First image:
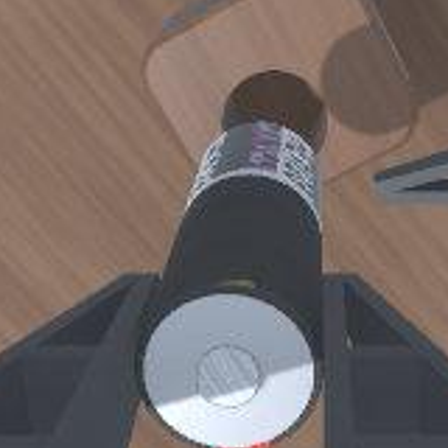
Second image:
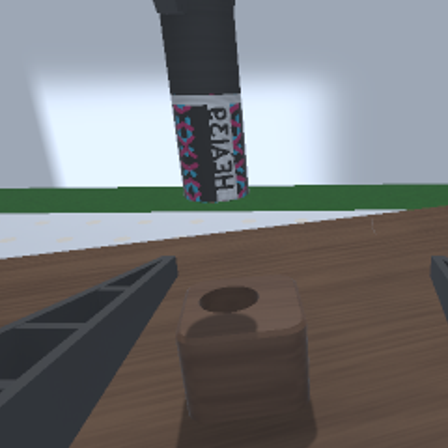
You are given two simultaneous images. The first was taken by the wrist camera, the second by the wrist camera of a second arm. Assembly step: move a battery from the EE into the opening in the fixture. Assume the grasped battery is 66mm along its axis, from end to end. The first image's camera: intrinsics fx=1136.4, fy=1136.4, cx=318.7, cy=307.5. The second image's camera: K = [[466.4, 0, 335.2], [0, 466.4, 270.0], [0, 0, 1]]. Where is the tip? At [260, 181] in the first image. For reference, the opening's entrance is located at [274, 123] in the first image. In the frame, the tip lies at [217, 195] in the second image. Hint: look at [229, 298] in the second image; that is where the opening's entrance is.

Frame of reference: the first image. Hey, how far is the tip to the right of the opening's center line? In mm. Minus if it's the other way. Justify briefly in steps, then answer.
Tip at [260, 181], opening at [274, 123]
Gap along the axis ≈ 33.1 mm
Pushed straight in, it lands at [269, 126]
Its miss has a component of 5.6 px to the left
Scale that way ≈ 5.68 px/mm
Offset = 5.6 / 5.68 = 1.0 mm
Answer: -1.0
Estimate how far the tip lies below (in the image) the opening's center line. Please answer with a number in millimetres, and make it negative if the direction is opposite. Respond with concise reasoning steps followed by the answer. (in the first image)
Tip at [260, 181], opening at [274, 123]
Gap along the axis ≈ 33.1 mm
Pushed straight in, it lands at [269, 126]
Its miss has a component of 3.2 px toward the bottom of the picture
Scale that way ≈ 5.58 px/mm
Offset = 3.2 / 5.58 = 0.6 mm
Answer: 0.6
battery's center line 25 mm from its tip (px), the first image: [251, 236]
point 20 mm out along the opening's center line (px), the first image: [270, 154]
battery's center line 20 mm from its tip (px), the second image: [209, 123]
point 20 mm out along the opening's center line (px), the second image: [222, 239]
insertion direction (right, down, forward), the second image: [0.02, 0.92, 0.39]
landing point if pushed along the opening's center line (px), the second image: [229, 297]
